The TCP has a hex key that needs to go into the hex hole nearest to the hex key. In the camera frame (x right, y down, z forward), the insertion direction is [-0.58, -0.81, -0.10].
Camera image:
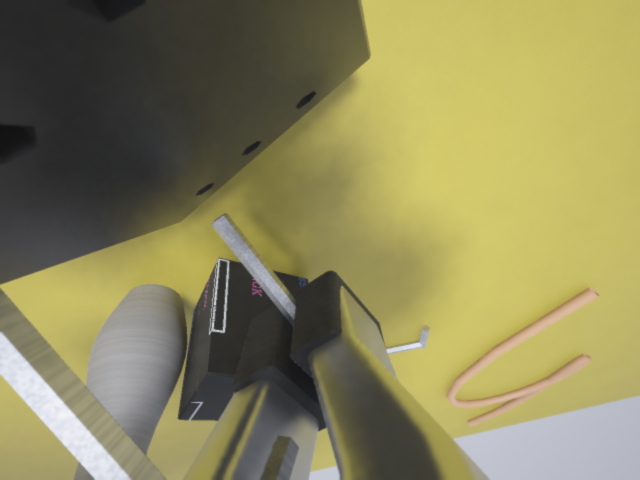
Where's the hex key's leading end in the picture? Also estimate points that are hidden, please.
[218, 218]
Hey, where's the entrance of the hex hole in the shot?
[205, 189]
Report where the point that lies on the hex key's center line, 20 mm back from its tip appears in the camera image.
[280, 295]
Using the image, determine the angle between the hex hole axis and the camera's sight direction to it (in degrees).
77.0°
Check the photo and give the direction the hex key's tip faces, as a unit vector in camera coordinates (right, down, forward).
[-0.59, -0.79, -0.15]
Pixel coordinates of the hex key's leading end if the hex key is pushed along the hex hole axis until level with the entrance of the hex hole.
[198, 192]
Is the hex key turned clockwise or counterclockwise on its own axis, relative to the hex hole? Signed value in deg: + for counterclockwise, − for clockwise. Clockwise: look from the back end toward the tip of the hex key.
-3.4
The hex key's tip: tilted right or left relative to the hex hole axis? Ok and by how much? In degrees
left, 1.4°
